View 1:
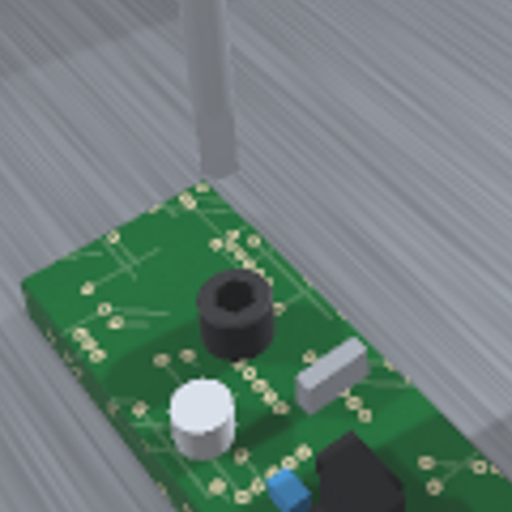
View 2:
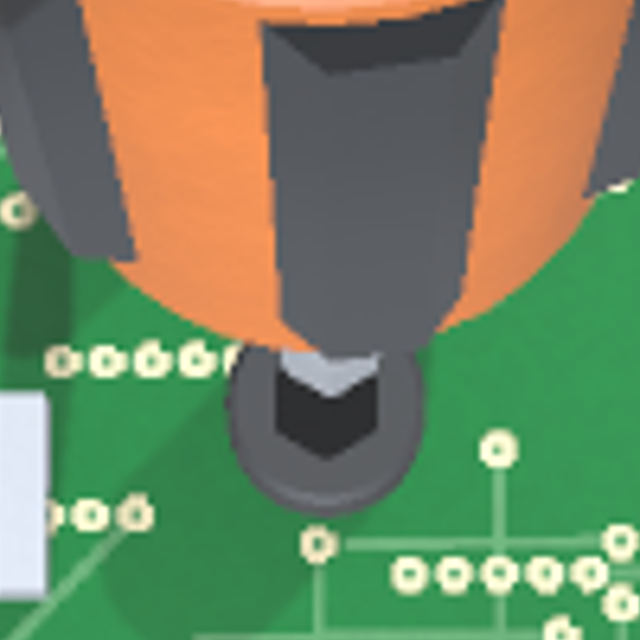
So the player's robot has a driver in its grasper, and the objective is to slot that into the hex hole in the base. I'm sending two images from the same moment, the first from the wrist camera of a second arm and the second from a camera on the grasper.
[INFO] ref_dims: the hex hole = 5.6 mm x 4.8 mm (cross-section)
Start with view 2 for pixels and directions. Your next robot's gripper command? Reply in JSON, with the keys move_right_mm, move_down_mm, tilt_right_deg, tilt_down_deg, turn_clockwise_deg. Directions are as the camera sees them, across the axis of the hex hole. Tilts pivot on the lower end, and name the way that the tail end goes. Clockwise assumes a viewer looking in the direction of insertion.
{"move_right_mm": -0.3, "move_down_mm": 0.1, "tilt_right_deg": 0, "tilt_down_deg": 0, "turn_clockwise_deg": 0}
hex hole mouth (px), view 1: (234, 295)
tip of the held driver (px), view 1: (219, 166)
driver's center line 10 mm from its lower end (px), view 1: (212, 100)
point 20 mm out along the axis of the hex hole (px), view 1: (223, 180)
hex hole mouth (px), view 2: (325, 400)
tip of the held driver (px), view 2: (330, 343)
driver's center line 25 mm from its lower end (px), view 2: (330, 267)
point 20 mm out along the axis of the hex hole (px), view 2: (324, 350)
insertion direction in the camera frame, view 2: [0.00, 0.32, 0.95]
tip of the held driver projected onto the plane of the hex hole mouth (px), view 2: (331, 398)
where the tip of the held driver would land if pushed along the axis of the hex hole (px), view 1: (232, 294)
